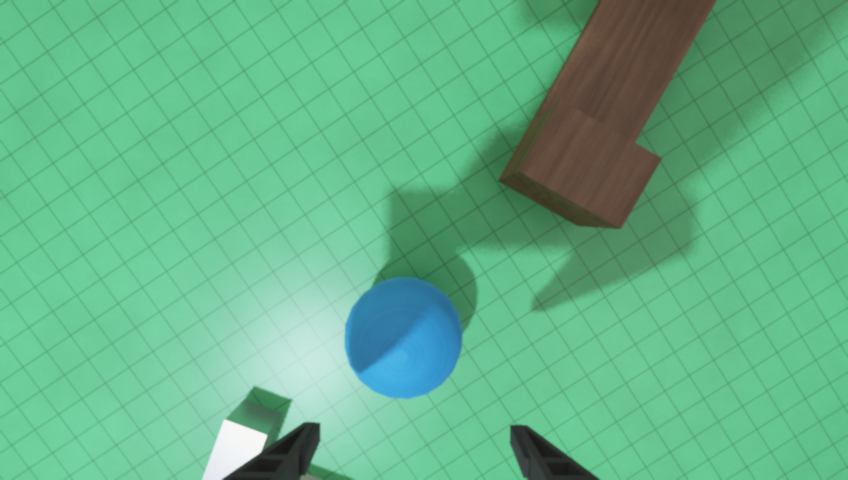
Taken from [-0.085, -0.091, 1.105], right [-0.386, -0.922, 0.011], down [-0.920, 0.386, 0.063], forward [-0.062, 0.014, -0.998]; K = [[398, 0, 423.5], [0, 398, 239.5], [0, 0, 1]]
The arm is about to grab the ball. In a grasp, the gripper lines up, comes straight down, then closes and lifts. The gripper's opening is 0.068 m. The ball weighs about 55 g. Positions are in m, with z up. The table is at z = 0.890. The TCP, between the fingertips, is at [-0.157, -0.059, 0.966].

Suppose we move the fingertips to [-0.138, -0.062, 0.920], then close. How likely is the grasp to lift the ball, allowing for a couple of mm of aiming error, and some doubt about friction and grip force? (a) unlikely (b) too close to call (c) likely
c

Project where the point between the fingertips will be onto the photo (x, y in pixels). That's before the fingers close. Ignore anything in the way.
[407, 340]

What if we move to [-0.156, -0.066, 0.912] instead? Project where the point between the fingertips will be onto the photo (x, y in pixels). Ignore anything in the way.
[429, 365]

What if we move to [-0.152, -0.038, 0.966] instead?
[355, 441]

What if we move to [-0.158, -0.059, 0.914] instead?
[417, 376]

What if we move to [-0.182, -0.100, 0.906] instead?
[508, 381]
